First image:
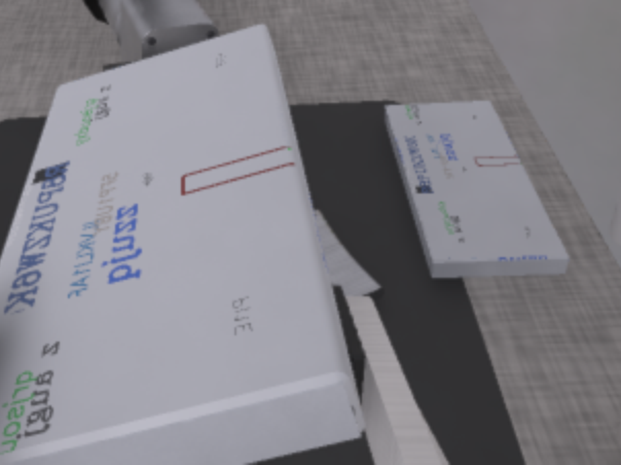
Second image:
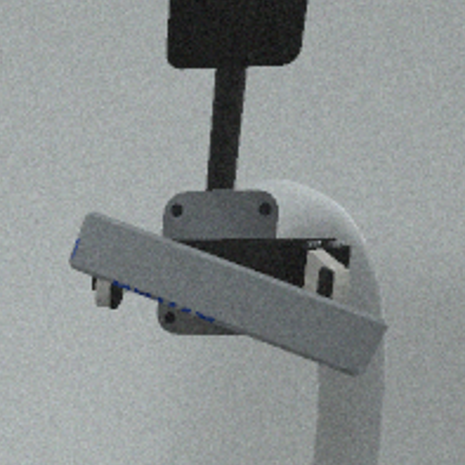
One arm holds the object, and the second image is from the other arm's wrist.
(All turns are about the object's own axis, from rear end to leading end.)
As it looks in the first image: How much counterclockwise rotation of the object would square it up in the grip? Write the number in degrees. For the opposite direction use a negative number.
-19.9
